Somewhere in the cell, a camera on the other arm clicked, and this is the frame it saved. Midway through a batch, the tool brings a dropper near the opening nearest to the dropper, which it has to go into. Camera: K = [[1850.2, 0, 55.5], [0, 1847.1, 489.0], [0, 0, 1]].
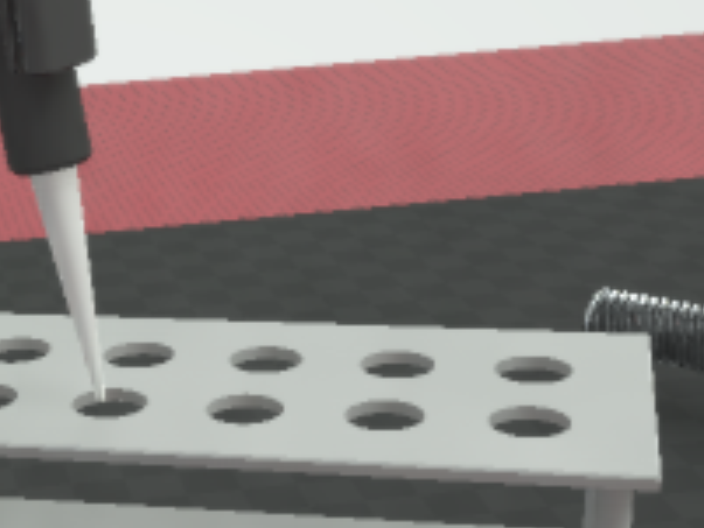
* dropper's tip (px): (101, 399)
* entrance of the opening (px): (109, 402)
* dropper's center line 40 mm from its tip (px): (44, 132)
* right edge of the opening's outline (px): (148, 401)
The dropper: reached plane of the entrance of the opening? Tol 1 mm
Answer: yes
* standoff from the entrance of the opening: 0 mm
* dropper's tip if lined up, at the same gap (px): (109, 401)
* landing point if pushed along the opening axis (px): (101, 401)
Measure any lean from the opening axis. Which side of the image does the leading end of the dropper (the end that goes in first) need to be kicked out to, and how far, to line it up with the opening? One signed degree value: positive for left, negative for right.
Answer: 9°
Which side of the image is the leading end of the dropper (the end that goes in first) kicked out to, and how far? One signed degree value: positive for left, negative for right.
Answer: -9°
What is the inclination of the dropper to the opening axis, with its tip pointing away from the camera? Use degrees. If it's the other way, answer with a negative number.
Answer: -8
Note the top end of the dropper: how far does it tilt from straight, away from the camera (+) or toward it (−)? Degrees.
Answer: 8°
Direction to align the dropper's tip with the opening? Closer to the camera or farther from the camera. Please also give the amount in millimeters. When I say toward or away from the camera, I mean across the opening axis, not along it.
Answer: closer, 1 mm
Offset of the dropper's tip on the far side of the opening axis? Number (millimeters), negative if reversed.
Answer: 1
